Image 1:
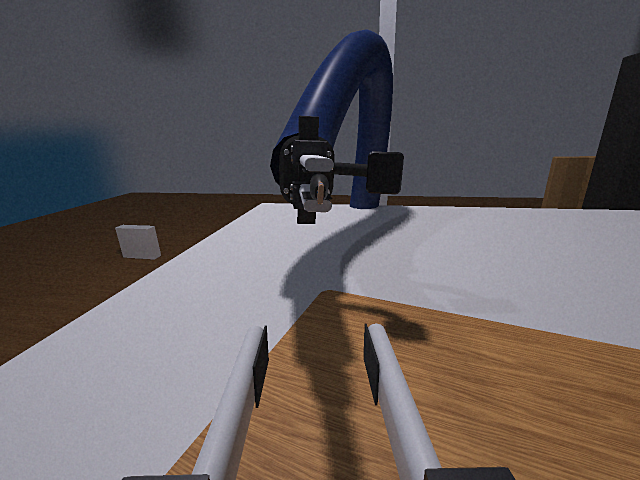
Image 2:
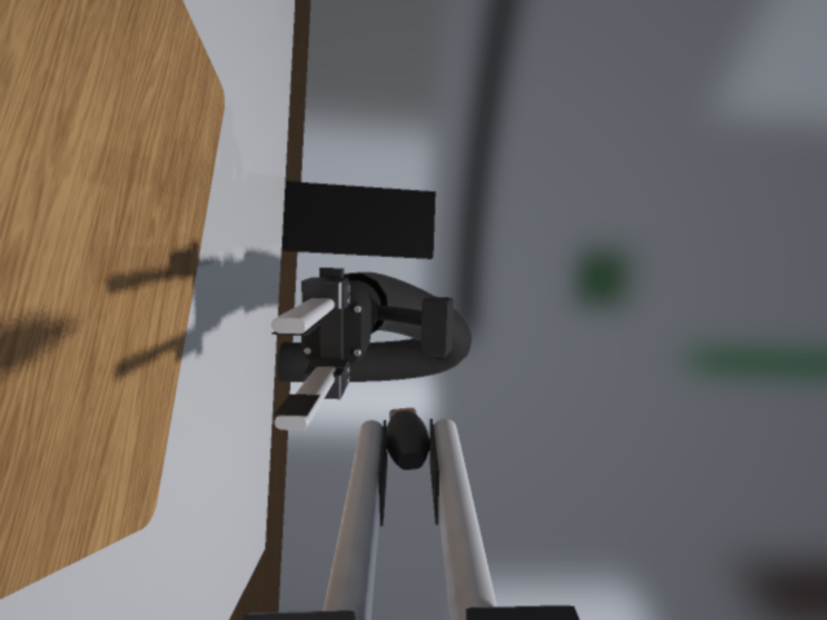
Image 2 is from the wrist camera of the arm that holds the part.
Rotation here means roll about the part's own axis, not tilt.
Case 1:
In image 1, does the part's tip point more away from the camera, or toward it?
toward

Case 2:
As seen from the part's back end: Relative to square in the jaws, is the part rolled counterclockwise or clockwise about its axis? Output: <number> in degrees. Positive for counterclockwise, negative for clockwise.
2
